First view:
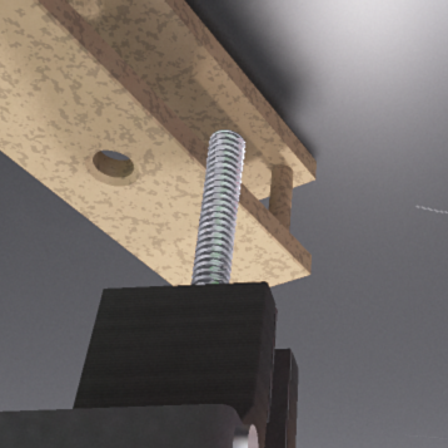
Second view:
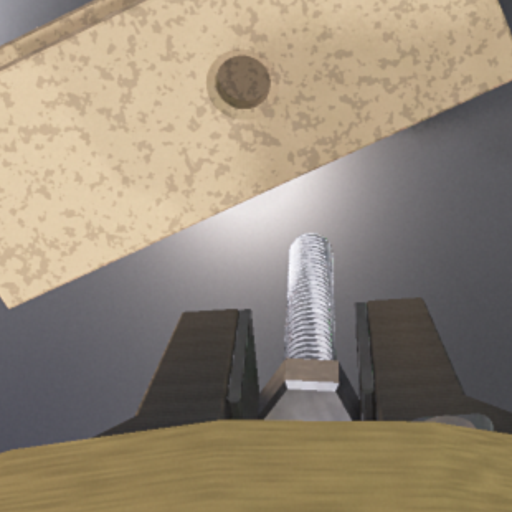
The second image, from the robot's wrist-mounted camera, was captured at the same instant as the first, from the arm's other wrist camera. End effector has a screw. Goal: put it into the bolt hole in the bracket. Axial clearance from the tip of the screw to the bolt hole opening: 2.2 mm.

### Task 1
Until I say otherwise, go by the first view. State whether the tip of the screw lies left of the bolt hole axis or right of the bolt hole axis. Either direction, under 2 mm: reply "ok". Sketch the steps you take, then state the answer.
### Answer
Leading end at (227, 141), bolt hole at (112, 168)
Gap along the axis ≈ 2.2 mm
Pushed straight in, it lands at (228, 131)
Its miss has a component of 108.8 px right
Scale that way ≈ 5.95 px/mm
Offset = 108.8 / 5.95 = 18.3 mm
Final answer: Right
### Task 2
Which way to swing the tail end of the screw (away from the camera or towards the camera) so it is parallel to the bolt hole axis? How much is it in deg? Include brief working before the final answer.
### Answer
If it were straight, the screw would be seen about 47° from end-on
It's seen about 47° from end-on
Its tail end leans 47 - 47 = 0°
Final answer: 0 degrees
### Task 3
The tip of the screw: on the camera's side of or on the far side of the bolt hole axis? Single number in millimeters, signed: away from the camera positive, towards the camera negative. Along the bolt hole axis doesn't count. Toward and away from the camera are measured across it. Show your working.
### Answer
The first view: leading end at (227, 141), bolt hole at (112, 168)
The second view: leading end at (311, 251), bolt hole at (242, 84)
Let g be the gap along the axis, d the offset away from the first view's camera, and s the offset to the right in the first view
s ≈ 18.3 mm
In the first view it looks -9.5 mm out along the axis: 0.77 g + 0.64 d - 0.05 s = -9.5
In the second view it looks 14.1 mm across the axis (right is positive): -0.99 d - 0.11 s = 14.1
Solving: g = 2.4 mm, d = -16.3 mm
Final answer: -16.3
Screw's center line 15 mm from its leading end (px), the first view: (219, 210)
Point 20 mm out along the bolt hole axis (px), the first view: (93, 258)
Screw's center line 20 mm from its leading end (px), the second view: (310, 317)
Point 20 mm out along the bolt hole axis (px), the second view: (232, 131)
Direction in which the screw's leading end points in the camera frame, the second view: [-0.07, -0.41, 0.91]
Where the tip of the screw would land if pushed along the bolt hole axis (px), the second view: (311, 244)
